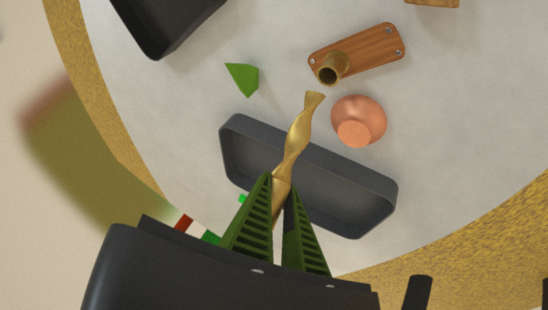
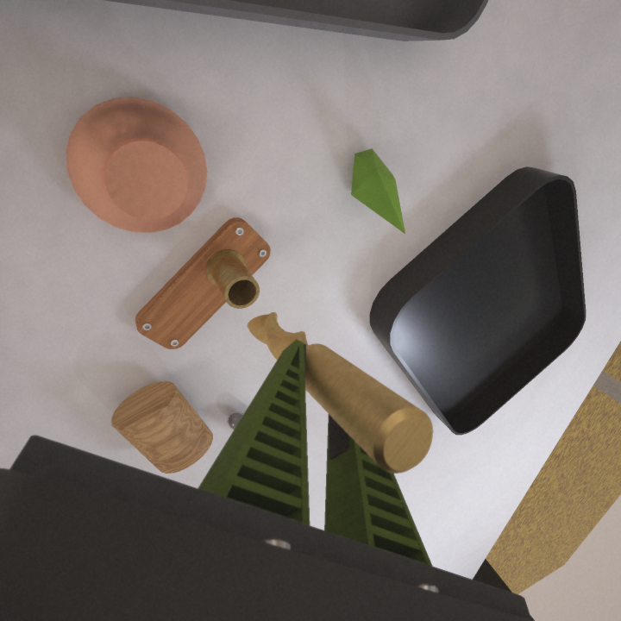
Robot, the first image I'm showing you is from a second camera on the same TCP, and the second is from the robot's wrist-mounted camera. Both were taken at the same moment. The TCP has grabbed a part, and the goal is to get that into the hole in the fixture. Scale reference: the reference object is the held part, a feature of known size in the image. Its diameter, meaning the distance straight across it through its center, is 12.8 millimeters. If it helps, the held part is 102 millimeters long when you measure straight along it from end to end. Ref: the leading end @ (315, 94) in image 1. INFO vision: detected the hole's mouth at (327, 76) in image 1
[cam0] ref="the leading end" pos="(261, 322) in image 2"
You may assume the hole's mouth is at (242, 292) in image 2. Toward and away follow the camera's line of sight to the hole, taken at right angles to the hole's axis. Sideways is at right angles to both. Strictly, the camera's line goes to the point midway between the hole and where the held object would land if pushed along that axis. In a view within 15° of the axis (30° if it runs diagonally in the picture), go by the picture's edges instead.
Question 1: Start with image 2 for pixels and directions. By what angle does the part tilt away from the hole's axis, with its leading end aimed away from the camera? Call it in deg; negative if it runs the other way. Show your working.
If it were straight, the part would be seen about 38° from end-on
It's seen about 19° from end-on
Its back end leans 38 - 19 = 19° nearer to the camera, so its leading end points further from the camera
=> 19
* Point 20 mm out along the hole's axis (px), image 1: (318, 89)
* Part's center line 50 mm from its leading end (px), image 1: (285, 169)
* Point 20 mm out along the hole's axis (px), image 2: (256, 314)
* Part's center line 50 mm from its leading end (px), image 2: (304, 357)
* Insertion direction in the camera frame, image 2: [-0.43, -0.49, 0.75]
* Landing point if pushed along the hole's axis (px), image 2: (242, 292)
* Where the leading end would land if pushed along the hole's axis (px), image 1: (327, 76)
